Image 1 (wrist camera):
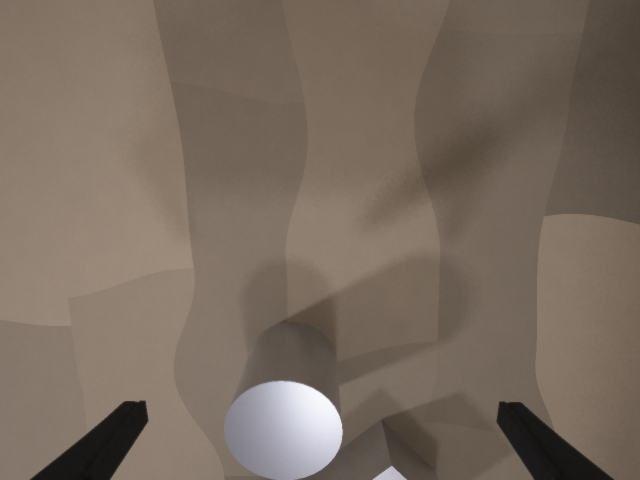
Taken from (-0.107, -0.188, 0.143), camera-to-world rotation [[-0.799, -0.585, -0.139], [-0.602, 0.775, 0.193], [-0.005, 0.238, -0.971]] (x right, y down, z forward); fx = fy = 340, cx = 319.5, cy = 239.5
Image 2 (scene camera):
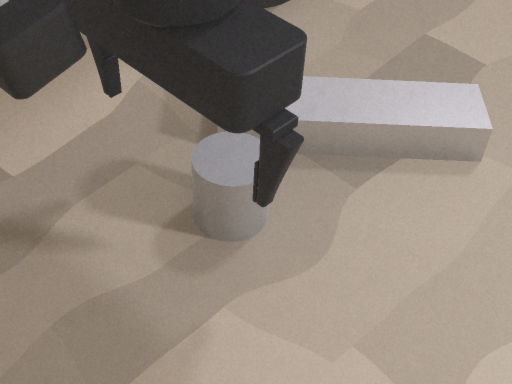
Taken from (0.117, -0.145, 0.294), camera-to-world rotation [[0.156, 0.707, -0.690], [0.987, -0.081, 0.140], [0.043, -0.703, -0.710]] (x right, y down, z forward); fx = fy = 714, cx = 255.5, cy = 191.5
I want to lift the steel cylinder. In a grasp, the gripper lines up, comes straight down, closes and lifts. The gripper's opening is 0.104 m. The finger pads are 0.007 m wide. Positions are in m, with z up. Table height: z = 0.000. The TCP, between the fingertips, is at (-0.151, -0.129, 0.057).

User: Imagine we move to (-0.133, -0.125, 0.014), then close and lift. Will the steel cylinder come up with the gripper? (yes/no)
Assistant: no

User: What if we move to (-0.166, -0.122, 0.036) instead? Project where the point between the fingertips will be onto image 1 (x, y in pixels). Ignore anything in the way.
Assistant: (342, 404)

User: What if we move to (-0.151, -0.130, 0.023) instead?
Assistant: (322, 347)

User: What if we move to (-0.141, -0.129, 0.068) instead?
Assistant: (291, 422)

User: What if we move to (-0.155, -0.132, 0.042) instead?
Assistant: (336, 380)
